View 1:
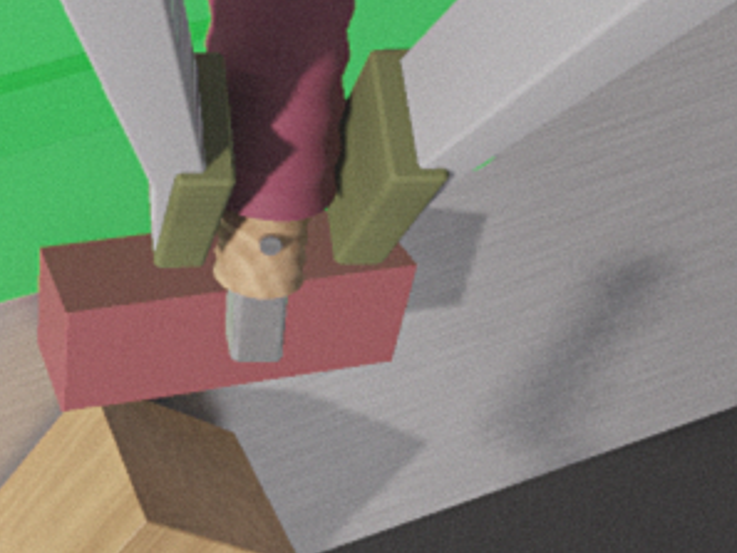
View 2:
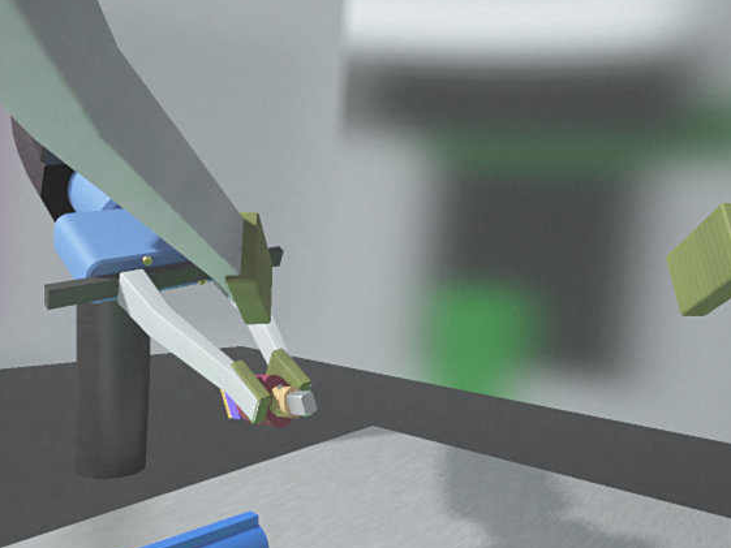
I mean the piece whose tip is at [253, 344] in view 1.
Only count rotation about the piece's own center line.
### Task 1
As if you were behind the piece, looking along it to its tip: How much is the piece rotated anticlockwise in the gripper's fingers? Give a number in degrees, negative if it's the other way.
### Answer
-4
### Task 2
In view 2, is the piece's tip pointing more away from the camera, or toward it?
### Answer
toward
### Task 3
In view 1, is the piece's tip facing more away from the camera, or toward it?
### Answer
away
